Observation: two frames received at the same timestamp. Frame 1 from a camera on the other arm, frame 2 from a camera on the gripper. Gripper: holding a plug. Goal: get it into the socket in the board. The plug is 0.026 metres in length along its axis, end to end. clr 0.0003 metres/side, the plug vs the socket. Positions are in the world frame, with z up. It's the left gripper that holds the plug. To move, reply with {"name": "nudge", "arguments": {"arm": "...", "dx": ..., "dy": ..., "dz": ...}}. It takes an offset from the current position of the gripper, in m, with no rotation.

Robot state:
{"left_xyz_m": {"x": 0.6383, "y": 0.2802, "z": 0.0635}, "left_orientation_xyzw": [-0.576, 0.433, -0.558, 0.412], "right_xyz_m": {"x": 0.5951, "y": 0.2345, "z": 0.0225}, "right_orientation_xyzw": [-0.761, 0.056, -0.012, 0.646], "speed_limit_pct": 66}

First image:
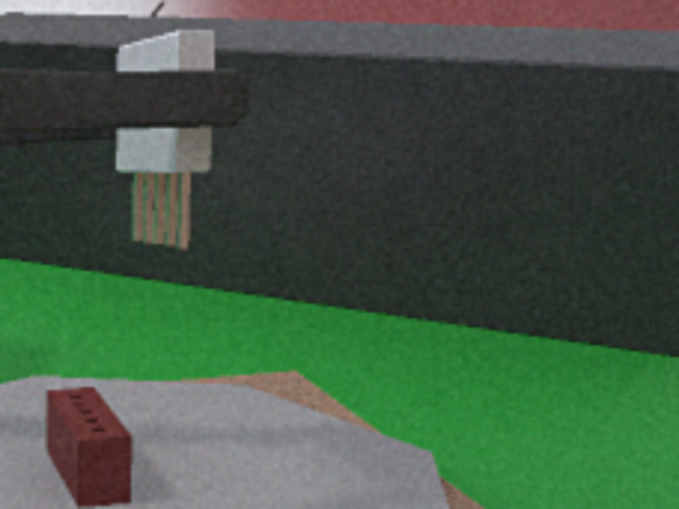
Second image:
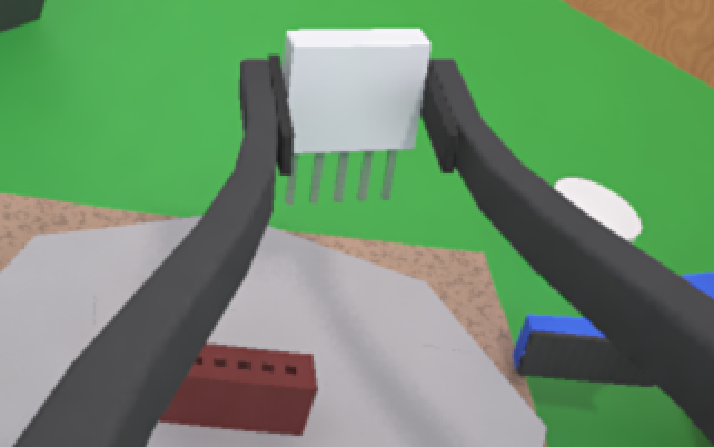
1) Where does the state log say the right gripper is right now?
{"x": 0.5951, "y": 0.2345, "z": 0.0225}
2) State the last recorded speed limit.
66%
